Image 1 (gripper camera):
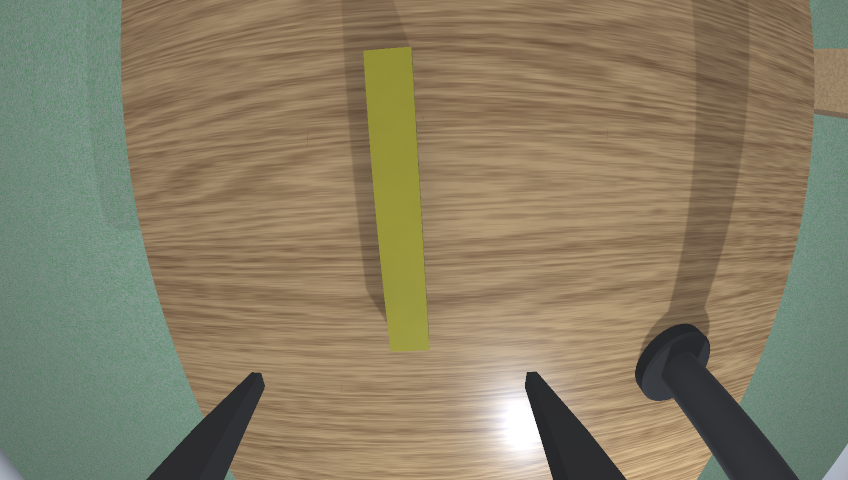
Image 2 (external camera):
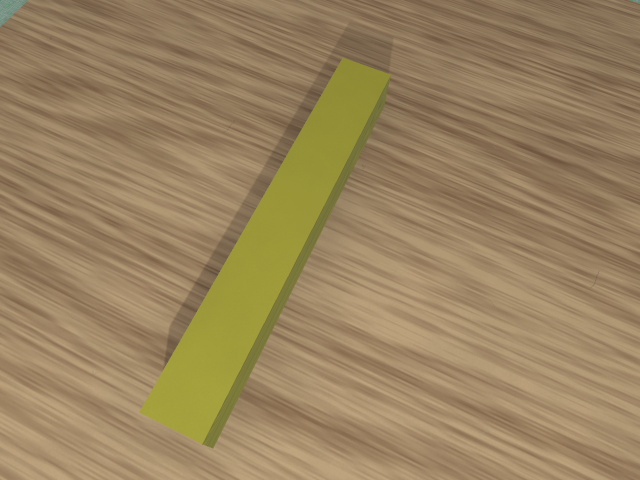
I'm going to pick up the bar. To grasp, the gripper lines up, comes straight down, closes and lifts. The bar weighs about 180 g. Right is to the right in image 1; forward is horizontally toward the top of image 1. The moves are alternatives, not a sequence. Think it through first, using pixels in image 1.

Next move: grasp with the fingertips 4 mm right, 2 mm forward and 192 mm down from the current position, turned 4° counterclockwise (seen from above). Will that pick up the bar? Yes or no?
Open fingertips: [366, 209] and [466, 199]
Their height above the table: 9 mm
Way in: clear.
The fingers overlap it by 19 mm from their tips.
Width at the pads: 30 mm
Once gripped, the pads press on it head-on.
Weight: about 180 g
Center of mass: [399, 209], 2 mm horizontally from the middle of where it's gripped
The pads can hold that.
Answer: Yes

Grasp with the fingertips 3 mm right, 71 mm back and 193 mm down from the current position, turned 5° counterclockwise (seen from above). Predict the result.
Open fingertips: [369, 297] and [460, 289]
Their height above the table: 9 mm
Way in: clear.
The fingers overlap it by 20 mm from their tips.
Width at the pads: 30 mm
Once gripped, the pads press on it head-on.
Weight: about 180 g
Center of mass: [399, 209], 71 mm horizontally from the middle of where it's gripped
The pads can hold that.
Answer: It's held firmly, and lifts cleanly.
